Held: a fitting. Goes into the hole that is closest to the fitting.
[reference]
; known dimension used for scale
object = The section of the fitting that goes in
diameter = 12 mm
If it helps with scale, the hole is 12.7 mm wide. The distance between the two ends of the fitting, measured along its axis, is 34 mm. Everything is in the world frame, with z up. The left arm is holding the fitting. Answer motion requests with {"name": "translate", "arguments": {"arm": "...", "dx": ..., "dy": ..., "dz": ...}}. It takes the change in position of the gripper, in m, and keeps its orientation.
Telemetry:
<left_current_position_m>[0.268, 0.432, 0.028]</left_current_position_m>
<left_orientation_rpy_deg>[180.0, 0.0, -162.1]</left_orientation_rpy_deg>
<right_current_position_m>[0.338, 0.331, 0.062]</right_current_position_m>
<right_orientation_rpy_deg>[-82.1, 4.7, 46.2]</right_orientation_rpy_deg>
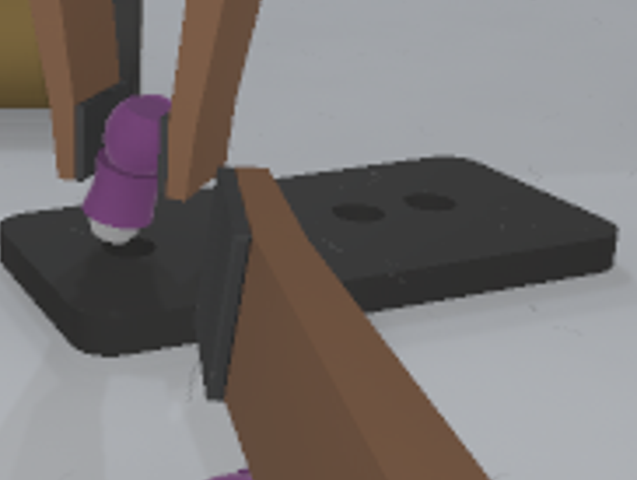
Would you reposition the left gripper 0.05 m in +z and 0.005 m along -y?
{"name": "translate", "arguments": {"arm": "left", "dx": 0.000, "dy": -0.005, "dz": 0.050}}
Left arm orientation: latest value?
[180.0, 0.0, -162.1]
